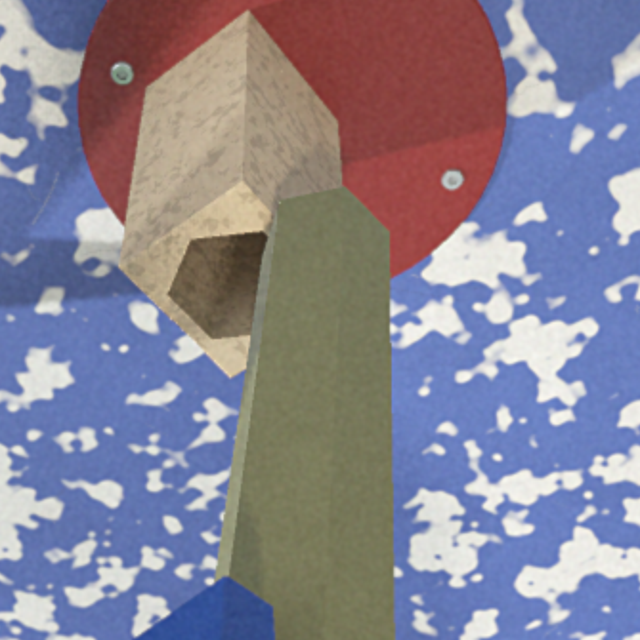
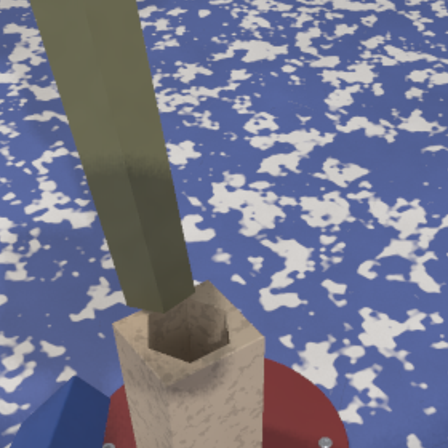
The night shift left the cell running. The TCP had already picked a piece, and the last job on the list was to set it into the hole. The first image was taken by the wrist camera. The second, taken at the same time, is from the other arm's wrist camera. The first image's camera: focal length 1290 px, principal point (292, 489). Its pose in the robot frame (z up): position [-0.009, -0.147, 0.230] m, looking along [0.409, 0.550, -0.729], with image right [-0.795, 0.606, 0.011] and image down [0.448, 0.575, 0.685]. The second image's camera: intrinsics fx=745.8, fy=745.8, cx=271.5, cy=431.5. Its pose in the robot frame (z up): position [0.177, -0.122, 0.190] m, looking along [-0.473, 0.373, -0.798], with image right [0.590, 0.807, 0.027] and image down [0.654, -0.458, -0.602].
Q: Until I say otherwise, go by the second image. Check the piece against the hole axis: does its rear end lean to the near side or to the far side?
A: Near side
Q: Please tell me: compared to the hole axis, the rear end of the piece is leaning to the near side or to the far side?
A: Near side
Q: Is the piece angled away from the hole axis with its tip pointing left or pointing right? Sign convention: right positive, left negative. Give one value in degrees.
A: +5
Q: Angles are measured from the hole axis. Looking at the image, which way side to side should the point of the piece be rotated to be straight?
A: Left
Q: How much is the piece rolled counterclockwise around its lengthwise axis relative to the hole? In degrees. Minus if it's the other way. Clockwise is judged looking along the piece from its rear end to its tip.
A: +7
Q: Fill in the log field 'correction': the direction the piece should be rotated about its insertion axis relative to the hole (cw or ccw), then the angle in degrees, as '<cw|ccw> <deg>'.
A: cw 7
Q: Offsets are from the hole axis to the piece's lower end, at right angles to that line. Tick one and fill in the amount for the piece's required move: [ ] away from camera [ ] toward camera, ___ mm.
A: Toward camera, 14.9 mm
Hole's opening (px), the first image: (236, 287)
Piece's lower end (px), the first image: (325, 244)
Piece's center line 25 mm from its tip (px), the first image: (319, 330)
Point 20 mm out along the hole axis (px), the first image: (233, 365)
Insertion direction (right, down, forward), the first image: [-0.01, -0.68, 0.73]
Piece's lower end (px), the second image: (158, 285)
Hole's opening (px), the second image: (188, 329)
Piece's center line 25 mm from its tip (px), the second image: (137, 204)
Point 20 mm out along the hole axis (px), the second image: (182, 263)
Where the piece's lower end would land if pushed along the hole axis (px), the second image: (159, 288)
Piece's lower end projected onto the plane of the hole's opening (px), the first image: (325, 240)
